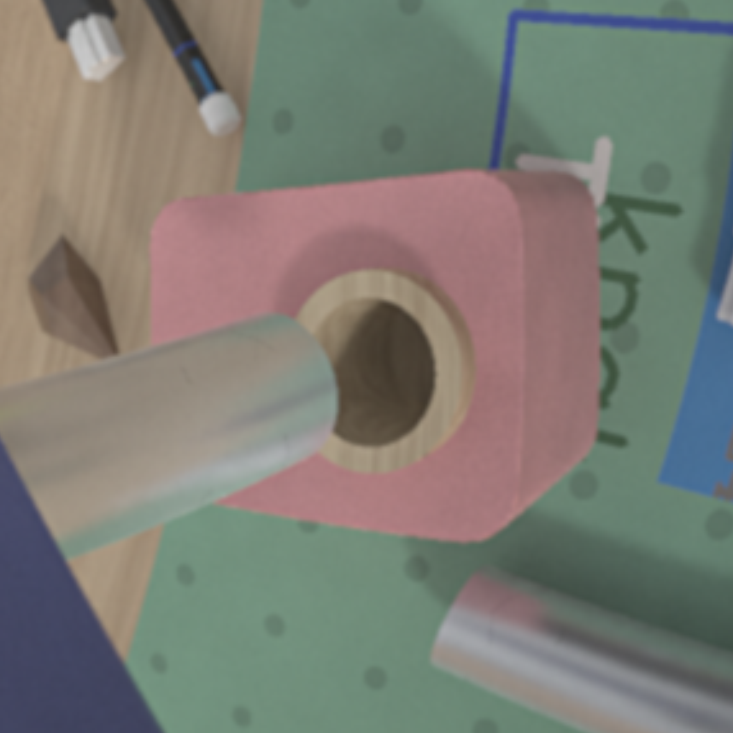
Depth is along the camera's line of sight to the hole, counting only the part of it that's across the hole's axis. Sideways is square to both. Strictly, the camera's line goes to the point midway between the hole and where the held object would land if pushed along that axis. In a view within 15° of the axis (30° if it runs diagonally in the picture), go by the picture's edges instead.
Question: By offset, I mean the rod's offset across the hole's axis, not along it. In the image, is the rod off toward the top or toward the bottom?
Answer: Top
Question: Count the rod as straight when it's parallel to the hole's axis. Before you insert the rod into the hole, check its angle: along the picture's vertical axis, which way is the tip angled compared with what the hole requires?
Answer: Up
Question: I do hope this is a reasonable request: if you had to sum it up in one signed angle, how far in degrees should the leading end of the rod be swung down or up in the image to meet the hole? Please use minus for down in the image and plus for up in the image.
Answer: -5°
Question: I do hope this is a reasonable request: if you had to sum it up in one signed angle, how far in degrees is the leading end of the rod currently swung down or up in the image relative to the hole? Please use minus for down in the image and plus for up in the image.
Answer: +5°
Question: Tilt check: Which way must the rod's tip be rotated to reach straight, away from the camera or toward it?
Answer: The tip must be rotated 10° away from the camera.
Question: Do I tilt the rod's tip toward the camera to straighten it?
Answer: No.
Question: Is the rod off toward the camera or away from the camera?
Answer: away from the camera
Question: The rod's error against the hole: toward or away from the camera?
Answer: Away
